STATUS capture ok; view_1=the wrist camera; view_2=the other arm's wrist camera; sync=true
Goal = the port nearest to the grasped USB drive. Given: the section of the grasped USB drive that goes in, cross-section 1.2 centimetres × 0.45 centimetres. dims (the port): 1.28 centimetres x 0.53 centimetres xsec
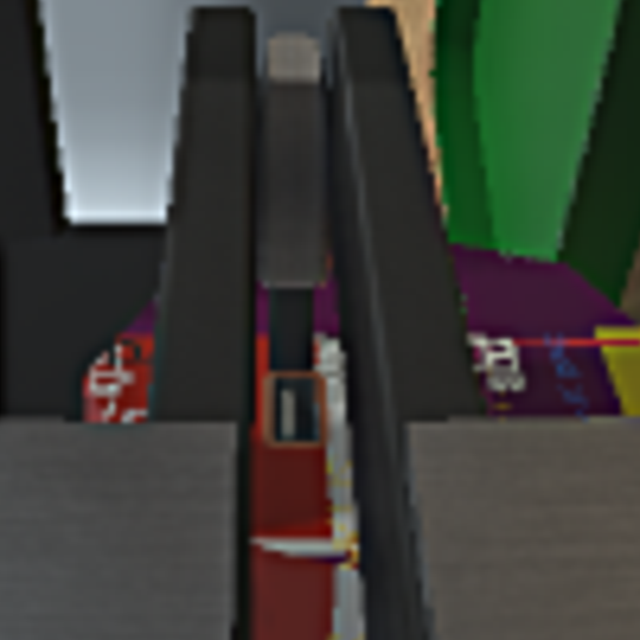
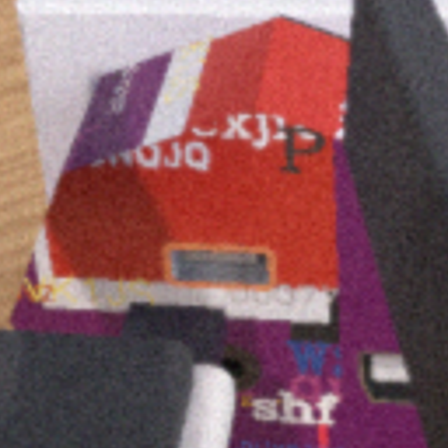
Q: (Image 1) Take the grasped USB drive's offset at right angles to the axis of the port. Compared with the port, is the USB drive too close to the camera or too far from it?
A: Too close
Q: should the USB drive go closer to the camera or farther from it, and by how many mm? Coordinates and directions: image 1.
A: farther from the camera, 3 mm
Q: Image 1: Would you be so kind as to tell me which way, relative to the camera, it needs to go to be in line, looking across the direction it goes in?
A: Away from the camera
